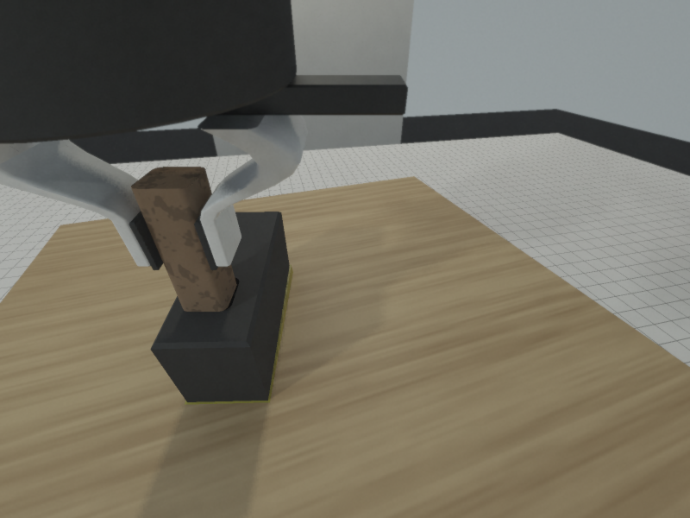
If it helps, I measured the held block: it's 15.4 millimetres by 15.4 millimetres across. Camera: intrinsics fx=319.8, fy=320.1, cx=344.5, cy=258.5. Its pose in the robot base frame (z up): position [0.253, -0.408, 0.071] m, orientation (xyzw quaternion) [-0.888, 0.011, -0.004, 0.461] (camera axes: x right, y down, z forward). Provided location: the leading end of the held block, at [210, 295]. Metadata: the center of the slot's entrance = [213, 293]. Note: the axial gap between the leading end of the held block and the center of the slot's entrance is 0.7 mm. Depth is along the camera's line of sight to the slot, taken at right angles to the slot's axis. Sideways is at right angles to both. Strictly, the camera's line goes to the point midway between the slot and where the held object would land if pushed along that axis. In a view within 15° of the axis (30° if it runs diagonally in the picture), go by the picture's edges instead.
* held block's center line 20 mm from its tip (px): [195, 249]
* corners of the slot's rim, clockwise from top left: [197, 277], [240, 277], [230, 310], [182, 311]
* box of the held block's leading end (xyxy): [180, 281, 238, 311]
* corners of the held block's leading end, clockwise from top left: [197, 281], [238, 281], [226, 311], [180, 311]
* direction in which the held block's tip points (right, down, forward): [0.00, 0.80, 0.60]
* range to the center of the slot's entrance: 12.6 cm
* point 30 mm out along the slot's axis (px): [186, 224]
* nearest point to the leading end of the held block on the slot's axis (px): [212, 291]
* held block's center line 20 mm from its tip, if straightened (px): [193, 252]
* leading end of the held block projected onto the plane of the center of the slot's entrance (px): [211, 297]
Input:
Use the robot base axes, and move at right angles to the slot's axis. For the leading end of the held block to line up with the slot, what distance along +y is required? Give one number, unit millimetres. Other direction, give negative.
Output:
+2
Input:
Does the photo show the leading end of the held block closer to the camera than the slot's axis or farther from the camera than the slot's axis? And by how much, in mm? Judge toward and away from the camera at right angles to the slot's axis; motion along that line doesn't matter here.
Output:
2 mm closer
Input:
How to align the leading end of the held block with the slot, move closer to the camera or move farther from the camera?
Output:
farther
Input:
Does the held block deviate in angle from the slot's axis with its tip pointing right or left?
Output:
left
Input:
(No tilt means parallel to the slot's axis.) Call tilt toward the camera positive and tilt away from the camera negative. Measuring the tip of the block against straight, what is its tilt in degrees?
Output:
+3.6°
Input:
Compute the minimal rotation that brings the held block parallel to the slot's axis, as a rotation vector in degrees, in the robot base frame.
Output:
[4, 0, 0]
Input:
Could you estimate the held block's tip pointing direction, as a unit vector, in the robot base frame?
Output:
[0.00, 0.03, -1.00]
